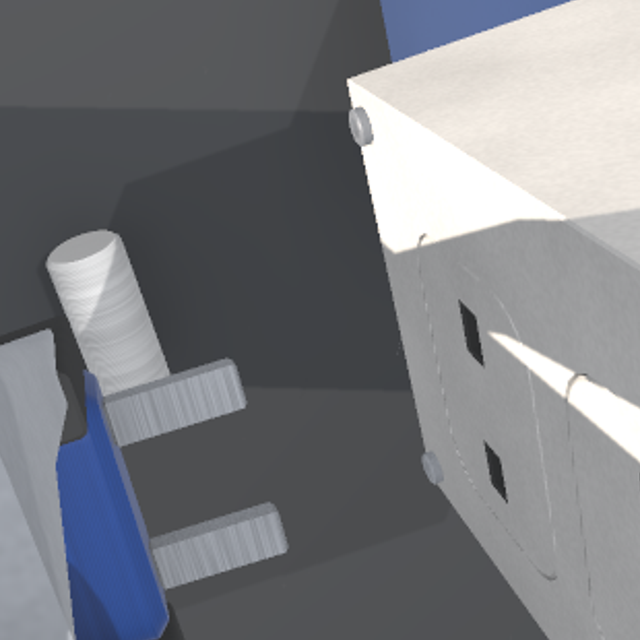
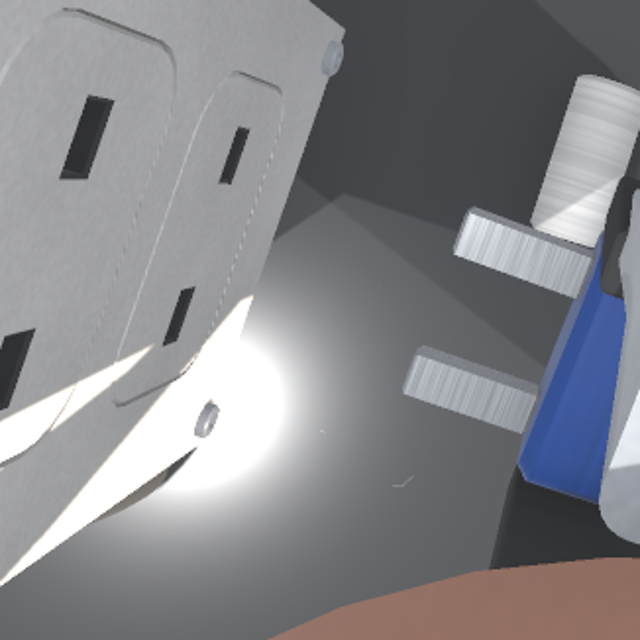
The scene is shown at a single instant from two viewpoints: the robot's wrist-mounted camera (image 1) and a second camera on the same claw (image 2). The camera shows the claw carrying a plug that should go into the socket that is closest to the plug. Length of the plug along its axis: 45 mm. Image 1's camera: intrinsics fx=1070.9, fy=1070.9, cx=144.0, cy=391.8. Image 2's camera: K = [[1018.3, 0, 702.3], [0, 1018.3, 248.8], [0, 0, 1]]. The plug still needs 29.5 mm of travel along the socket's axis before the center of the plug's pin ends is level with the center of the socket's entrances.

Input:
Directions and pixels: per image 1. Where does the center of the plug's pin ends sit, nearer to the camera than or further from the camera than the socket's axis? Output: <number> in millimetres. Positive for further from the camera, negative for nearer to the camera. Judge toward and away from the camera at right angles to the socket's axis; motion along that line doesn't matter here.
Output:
+6
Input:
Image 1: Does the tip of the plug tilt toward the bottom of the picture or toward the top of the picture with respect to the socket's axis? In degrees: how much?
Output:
Down, 1.6 degrees
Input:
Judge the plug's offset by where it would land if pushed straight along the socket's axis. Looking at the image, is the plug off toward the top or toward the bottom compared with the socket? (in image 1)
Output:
It's off toward the top of the image.
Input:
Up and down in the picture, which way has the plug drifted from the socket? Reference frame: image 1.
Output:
Up
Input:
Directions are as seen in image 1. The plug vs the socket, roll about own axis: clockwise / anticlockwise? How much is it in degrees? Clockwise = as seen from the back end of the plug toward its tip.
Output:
Anticlockwise, 12.6 degrees
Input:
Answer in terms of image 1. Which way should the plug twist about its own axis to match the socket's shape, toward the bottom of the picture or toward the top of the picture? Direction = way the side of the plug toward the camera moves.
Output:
Down
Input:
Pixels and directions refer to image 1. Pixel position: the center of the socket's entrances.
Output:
[484, 405]
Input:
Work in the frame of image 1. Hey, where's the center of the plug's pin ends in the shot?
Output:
[261, 455]
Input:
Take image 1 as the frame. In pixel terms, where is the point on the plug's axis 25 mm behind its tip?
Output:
[87, 508]
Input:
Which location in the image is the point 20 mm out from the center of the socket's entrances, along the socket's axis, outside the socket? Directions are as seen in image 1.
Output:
[340, 454]
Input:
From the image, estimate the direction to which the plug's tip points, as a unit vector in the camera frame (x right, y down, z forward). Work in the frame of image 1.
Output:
[0.95, -0.30, -0.01]
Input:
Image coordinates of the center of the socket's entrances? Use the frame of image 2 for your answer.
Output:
[206, 235]
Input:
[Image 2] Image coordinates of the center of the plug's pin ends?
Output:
[435, 299]
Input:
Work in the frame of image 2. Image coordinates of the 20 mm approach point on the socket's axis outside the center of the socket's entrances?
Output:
[358, 285]
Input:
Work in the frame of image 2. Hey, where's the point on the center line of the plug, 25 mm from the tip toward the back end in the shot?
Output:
[601, 358]
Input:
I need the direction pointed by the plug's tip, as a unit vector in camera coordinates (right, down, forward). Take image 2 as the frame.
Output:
[-0.92, -0.35, -0.16]
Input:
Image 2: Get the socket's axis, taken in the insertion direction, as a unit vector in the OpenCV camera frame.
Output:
[-0.93, -0.32, -0.16]
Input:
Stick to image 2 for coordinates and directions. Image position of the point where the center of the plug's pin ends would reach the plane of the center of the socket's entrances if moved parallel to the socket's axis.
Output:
[224, 231]
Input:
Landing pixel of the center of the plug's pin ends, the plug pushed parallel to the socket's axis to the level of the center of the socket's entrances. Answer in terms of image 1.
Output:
[464, 385]
